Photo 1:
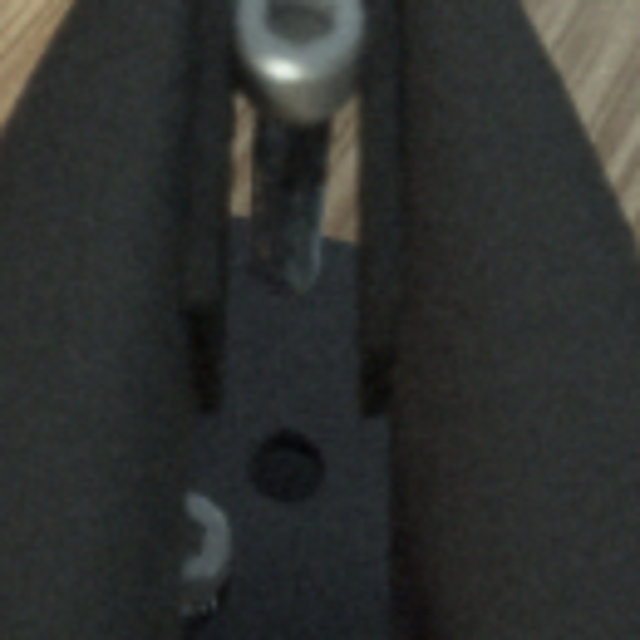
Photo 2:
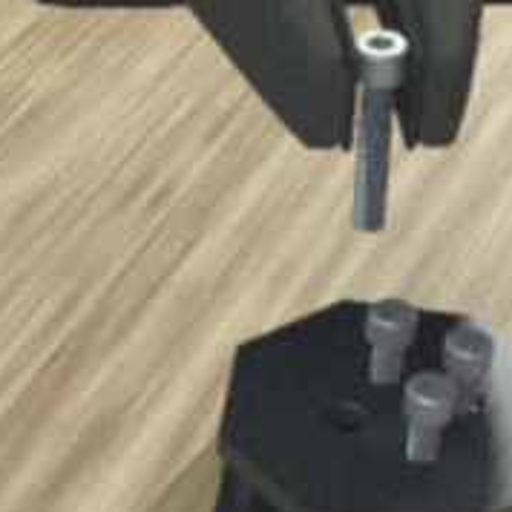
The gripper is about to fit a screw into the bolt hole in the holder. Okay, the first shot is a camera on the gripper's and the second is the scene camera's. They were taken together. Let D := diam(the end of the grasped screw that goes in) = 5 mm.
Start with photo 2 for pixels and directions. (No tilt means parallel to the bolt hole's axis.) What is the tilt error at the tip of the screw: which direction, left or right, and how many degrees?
Right, 2°
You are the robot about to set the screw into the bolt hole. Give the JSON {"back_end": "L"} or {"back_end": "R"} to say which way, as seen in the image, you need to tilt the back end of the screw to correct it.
{"back_end": "R"}
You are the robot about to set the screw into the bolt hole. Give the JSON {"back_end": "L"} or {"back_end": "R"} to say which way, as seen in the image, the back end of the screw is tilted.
{"back_end": "L"}
